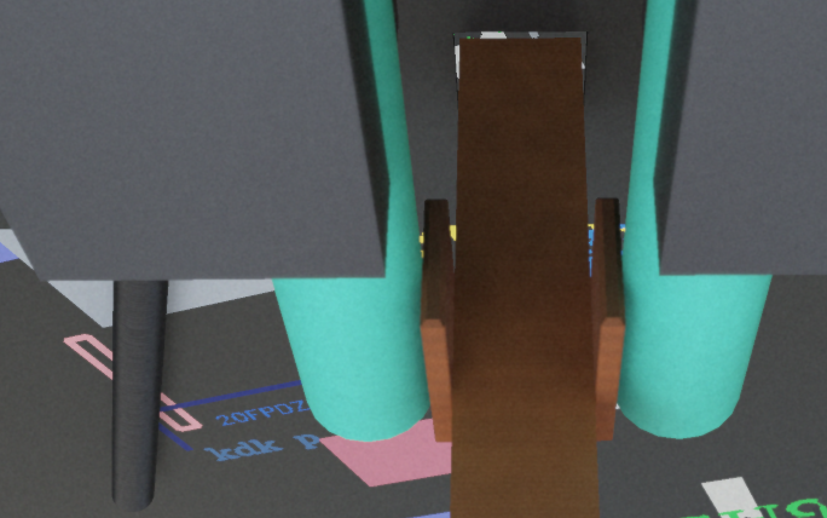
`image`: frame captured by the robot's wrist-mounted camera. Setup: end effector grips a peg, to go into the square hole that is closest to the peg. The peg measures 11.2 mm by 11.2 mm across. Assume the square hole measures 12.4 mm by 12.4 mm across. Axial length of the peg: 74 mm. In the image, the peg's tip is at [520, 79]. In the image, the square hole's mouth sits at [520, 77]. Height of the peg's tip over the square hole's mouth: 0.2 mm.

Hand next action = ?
It's lined up and straight, so slide it straight in.
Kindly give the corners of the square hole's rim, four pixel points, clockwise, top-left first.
[452, 32], [588, 31], [583, 119], [458, 120]
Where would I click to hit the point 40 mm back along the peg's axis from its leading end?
[524, 455]
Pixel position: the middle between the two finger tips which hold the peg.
[523, 383]
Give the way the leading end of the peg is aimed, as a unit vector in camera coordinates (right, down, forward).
[-0.01, -0.86, 0.51]
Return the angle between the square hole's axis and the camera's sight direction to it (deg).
48°
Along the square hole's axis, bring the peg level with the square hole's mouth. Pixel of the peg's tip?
[520, 77]
